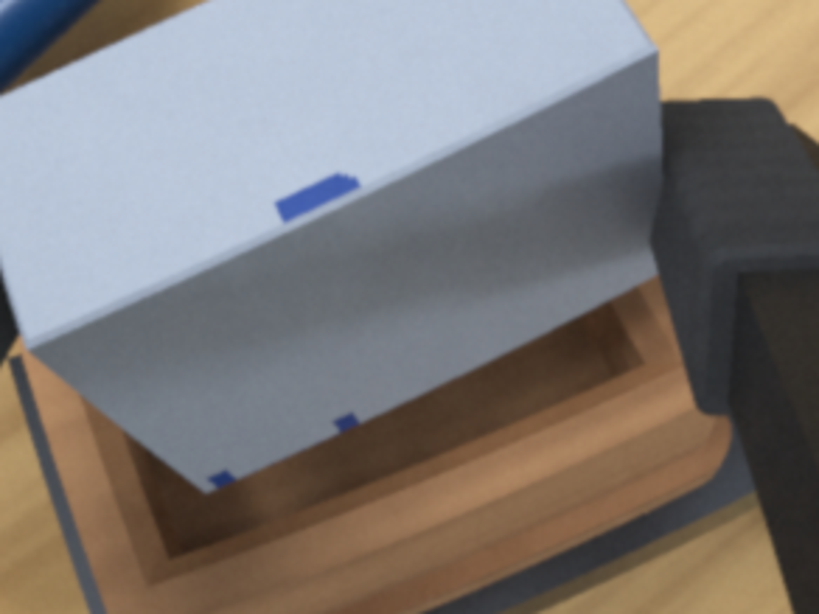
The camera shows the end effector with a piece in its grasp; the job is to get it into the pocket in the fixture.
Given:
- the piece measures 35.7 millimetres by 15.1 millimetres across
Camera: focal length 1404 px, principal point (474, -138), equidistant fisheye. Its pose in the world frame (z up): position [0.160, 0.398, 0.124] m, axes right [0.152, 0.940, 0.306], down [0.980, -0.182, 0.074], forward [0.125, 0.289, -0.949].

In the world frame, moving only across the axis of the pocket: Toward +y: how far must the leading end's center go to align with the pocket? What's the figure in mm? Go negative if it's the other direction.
-3.0

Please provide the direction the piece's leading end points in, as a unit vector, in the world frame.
[0.72, 0.23, -0.65]

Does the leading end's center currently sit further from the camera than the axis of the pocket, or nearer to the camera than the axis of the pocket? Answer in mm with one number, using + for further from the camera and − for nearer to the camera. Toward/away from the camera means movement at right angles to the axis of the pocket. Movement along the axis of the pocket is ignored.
0.6

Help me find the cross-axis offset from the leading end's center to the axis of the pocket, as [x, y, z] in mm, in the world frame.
[0.4, -3.0, -0.1]

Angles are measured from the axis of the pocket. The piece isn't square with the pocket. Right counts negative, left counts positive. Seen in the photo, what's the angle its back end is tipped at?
7°

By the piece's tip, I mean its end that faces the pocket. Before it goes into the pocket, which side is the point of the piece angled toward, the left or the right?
It's angled toward the right.

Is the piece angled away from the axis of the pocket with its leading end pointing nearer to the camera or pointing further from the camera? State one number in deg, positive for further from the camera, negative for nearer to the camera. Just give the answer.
2

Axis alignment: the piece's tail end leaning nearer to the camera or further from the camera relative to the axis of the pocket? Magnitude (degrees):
nearer, 2°

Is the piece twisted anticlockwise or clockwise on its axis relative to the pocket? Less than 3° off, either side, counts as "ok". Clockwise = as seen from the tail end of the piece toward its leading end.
ok

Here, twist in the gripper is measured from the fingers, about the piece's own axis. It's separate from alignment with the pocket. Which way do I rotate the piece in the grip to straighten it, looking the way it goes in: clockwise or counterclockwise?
clockwise

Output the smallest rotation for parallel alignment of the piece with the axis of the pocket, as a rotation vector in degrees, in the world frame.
[-5, -1, -6]

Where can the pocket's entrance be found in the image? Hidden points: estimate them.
(362, 353)

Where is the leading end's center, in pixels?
(393, 299)

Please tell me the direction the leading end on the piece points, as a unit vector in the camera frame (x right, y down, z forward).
[0.13, 0.62, 0.78]

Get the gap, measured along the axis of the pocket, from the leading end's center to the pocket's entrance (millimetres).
8.0 mm

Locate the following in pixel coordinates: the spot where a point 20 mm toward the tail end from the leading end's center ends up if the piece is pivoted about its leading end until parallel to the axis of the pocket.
(374, 164)

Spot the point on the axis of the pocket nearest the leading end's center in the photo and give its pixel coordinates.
(353, 313)

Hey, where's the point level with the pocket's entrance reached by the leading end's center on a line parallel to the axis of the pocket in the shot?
(399, 340)
